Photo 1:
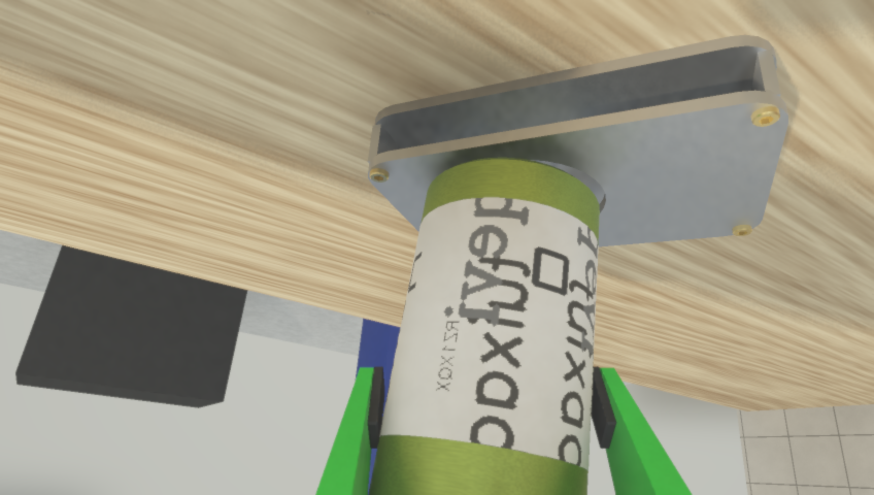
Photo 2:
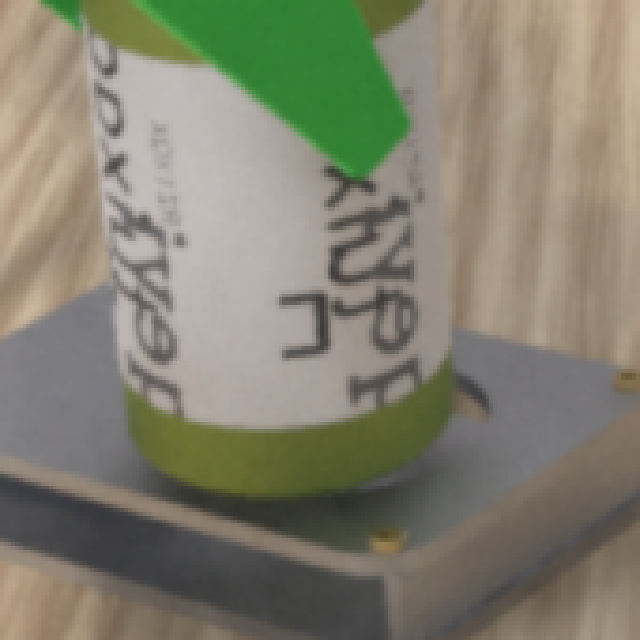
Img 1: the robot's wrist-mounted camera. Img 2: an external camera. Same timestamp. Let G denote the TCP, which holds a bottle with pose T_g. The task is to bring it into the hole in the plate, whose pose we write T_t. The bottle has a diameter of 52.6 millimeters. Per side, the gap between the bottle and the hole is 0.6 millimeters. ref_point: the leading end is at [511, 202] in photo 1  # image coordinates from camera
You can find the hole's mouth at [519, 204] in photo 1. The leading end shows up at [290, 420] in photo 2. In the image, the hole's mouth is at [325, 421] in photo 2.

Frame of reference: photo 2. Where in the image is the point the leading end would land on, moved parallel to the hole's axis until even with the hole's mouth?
[293, 442]
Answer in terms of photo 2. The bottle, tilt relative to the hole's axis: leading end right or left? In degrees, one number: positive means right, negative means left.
-1
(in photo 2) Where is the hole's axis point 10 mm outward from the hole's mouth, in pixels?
[320, 365]
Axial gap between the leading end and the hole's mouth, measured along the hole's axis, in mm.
4 mm
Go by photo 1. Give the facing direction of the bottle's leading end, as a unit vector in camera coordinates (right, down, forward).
[0.16, -0.90, 0.41]
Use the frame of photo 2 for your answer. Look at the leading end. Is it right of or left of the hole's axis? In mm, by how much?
6 mm left
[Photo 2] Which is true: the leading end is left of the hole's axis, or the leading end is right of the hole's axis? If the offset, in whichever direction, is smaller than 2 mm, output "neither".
Left
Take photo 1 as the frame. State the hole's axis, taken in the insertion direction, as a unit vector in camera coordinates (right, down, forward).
[0.07, -0.92, 0.39]
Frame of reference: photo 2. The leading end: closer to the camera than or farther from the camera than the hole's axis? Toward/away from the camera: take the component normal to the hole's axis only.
Closer
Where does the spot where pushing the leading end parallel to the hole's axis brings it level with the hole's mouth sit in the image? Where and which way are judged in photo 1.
[511, 191]
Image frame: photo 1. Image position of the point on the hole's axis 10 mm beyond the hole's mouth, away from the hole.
[519, 232]
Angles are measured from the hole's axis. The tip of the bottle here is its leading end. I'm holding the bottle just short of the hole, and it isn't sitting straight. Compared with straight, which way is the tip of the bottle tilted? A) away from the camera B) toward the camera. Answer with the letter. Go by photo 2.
A
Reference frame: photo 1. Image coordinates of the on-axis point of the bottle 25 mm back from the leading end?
[502, 277]
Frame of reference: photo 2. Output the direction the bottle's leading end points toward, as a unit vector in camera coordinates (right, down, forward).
[0.08, 0.83, 0.56]
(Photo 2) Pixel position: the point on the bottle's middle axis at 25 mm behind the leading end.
[279, 282]
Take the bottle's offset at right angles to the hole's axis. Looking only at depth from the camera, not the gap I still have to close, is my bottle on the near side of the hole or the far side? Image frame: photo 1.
It's on the near side.
